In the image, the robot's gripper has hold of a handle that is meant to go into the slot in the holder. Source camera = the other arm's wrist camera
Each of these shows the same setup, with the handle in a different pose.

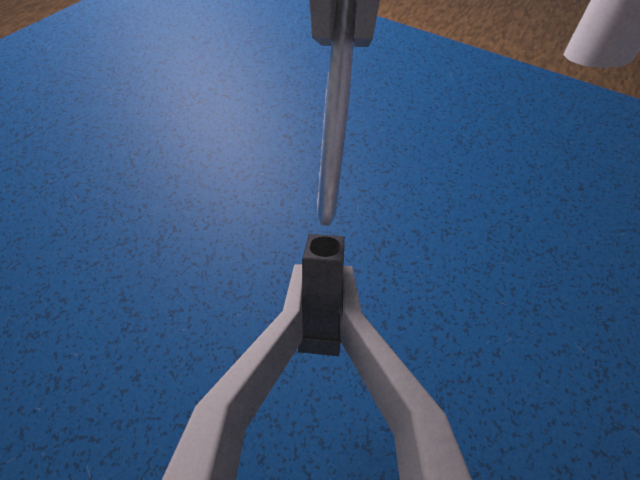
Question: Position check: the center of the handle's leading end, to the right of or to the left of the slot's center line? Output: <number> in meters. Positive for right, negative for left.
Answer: -0.0002
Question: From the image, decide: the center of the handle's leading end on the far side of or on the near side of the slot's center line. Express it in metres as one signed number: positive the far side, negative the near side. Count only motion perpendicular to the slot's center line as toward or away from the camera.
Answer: 0.0023
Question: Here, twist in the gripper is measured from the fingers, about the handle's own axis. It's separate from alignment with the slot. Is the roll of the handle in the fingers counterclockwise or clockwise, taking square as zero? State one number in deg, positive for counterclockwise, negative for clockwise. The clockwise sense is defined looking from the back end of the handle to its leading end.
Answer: 9
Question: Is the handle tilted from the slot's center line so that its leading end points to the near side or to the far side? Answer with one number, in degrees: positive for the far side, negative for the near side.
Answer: 0
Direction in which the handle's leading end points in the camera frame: [-0.07, 0.85, 0.52]

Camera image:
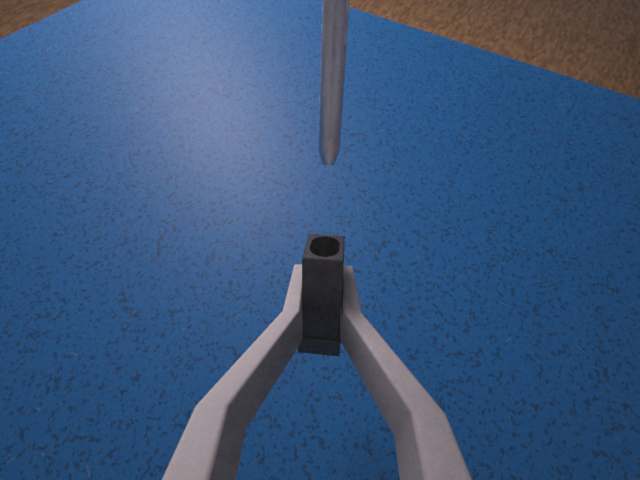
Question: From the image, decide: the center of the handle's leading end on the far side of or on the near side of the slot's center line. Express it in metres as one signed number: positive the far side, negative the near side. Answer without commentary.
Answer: 0.0019
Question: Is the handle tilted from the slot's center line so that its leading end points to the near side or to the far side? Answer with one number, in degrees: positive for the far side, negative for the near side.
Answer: 0
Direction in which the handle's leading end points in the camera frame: [-0.03, 0.86, 0.51]

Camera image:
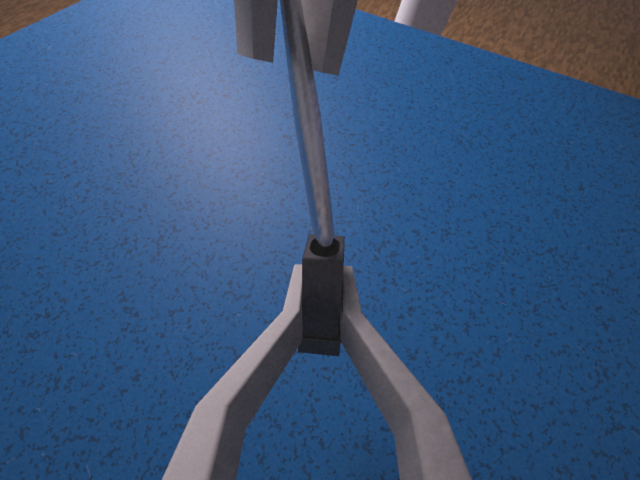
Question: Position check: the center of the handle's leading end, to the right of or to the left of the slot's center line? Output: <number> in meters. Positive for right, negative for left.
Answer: -0.0001
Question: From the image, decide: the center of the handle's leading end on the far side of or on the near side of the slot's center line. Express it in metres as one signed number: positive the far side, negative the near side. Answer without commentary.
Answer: -0.0029
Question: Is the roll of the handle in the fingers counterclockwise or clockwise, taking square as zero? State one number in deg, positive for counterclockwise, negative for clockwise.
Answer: -1
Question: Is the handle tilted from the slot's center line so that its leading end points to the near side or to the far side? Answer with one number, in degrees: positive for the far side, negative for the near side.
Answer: 0
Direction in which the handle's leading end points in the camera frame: [0.13, 0.86, 0.50]

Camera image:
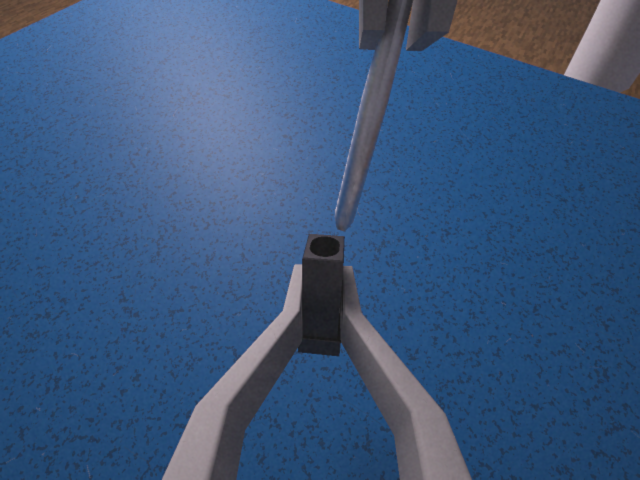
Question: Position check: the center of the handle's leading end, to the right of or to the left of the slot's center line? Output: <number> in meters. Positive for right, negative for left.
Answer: 0.0052
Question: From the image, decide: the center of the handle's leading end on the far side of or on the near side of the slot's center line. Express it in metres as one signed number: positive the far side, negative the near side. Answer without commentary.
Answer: -0.0008
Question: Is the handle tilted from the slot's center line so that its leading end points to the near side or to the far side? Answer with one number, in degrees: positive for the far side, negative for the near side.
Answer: 9
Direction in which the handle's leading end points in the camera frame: [-0.16, 0.76, 0.64]
